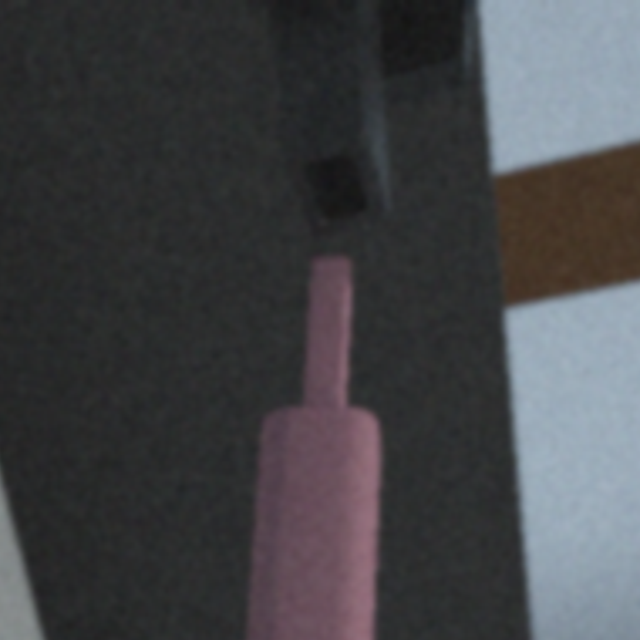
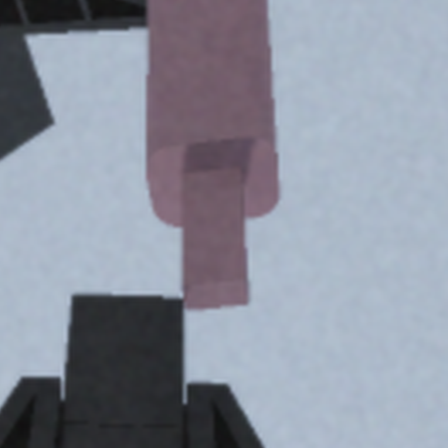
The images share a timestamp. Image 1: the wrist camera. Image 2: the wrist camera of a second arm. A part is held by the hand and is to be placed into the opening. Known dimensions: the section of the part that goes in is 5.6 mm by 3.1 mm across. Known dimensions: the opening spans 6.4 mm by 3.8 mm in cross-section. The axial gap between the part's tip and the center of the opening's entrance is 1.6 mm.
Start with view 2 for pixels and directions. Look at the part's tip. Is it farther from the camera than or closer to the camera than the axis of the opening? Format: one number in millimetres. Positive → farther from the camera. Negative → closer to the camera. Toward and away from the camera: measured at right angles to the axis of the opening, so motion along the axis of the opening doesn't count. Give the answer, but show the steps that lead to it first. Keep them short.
View 2: tip at [215, 295], opening at [126, 325]
View 1: tip at [331, 279], opening at [336, 191]
Let g be the gap along the axis, d the offset away from view 2's camera, and s the offset to the right in view 2
s ≈ 7.7 mm
In view 2 it looks 2.8 mm out along the axis: 0.61 g - 0.79 d + 0.04 s = 2.8
In view 1 it looks -0.7 mm across the axis (right is positive): 0.99 d + 0.14 s = -0.7
Solving: g = 1.8 mm, d = -1.8 mm
Answer: -1.8
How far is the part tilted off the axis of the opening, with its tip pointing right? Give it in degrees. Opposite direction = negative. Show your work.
Tip at [215, 295]
30 mm back along its center line: [210, 97]
If it were straight, that would be at [207, 122]
The difference has a component of 2.4 px right
At about 9.85 px/mm, that's 2.4 / 9.85 = 0.2 mm
Its back end leans asin(0.2 / 30) = 0° that way
Answer: 0
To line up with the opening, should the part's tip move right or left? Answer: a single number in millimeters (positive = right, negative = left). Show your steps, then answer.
Tip at [215, 295], opening at [126, 325]
Gap along the axis ≈ 1.6 mm
Pushed straight in, it lands at [216, 307]
Its miss has a component of 89.6 px right
Scale that way ≈ 11.7 px/mm
Offset = 89.6 / 11.7 = 7.7 mm
Answer: -7.7
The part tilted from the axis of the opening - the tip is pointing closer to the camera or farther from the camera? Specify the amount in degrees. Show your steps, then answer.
Tip at [215, 295]
30 mm back along its center line: [210, 97]
If it were straight, that would be at [207, 122]
The difference has a component of 25.0 px closer to the camera
At about 8.86 px/mm, that's 25.0 / 8.86 = 2.8 mm
Its back end leans asin(2.8 / 30) = 5° that way, so its tip points farther from the camera
Answer: 5 degrees farther
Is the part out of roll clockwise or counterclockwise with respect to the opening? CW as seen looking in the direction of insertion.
Clockwise
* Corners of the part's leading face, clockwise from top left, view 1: [312, 256], [348, 255], [350, 300], [315, 301]
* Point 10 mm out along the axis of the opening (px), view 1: [341, 302]
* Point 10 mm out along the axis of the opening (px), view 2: [129, 258]
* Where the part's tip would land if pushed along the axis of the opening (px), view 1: [330, 262]
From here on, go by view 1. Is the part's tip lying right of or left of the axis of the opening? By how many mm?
0.7 mm left
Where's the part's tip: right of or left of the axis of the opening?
Left
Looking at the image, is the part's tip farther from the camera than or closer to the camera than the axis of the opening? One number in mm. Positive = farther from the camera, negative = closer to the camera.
7.9
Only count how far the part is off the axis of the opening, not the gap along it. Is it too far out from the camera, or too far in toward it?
Too far out from the camera, 7.9 mm.
